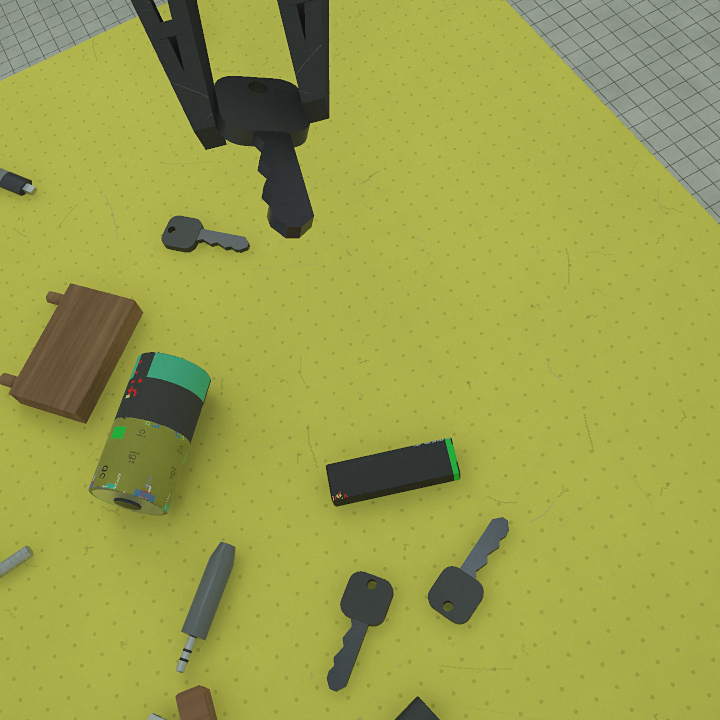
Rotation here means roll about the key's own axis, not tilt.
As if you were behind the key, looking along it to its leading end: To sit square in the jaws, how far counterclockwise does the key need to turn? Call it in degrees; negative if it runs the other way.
-23
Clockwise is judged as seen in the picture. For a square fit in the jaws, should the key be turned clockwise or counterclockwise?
counterclockwise
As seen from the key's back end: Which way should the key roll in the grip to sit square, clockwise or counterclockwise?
clockwise
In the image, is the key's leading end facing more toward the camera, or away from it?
toward
